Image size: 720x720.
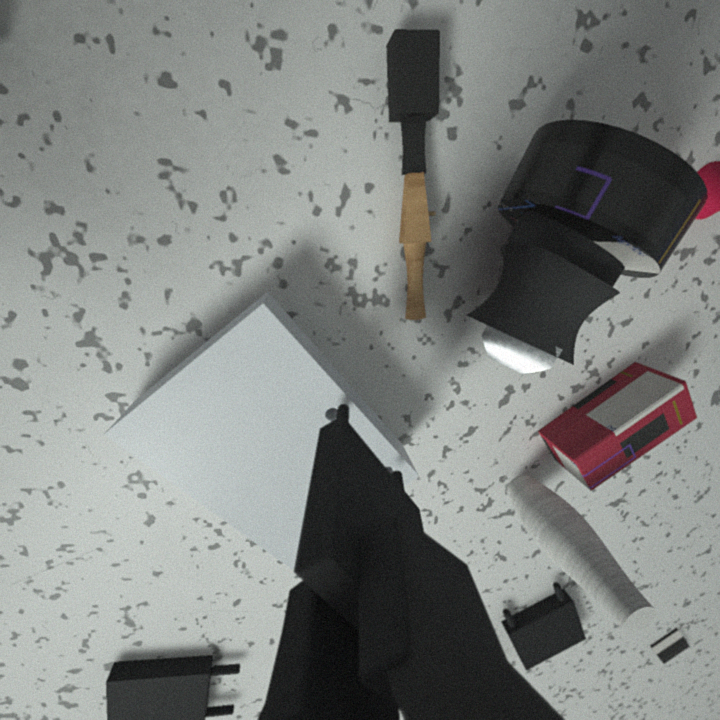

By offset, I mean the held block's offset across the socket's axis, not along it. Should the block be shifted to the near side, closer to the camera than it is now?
No

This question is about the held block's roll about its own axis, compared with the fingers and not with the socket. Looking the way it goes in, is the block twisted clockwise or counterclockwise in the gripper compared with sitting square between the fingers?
It's twisted clockwise in the gripper.

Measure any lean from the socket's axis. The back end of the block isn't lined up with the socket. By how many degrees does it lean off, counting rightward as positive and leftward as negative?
-11°

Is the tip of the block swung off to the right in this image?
Yes.

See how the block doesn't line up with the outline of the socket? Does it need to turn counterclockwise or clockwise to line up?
counterclockwise

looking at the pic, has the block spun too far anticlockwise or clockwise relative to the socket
clockwise

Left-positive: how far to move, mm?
3.4 mm

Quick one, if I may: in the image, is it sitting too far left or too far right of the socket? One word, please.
right
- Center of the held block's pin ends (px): [371, 442]
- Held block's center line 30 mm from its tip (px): [374, 510]
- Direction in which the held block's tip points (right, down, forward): [0.00, -0.39, 0.92]
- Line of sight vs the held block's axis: 37°
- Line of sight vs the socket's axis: 36°
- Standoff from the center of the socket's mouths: 2.6 mm
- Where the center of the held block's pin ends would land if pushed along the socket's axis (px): [369, 438]
